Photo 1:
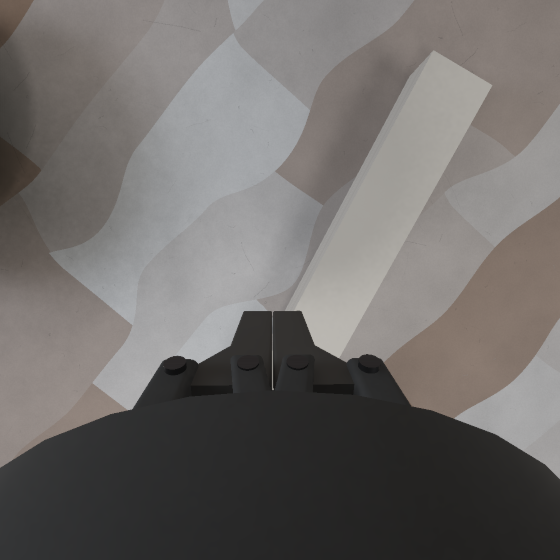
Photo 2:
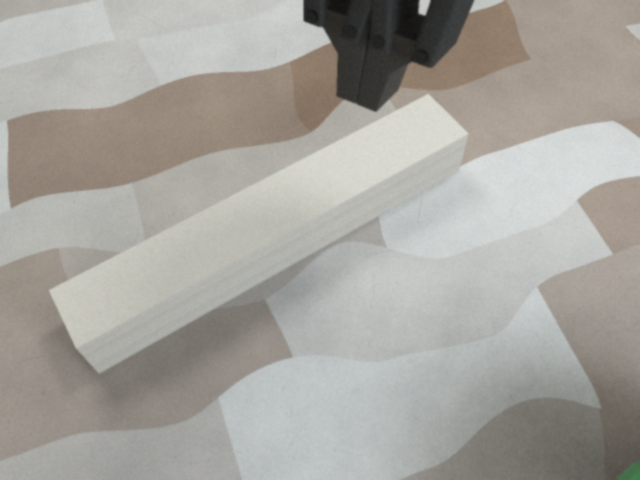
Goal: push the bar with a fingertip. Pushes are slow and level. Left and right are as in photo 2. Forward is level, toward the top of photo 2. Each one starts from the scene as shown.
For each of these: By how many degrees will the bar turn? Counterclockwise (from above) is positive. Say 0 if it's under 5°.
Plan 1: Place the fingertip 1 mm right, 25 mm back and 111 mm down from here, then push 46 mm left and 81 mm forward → 40
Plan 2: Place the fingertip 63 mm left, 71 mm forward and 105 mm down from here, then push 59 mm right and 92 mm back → -36
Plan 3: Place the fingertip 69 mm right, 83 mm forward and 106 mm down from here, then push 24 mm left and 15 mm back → 0
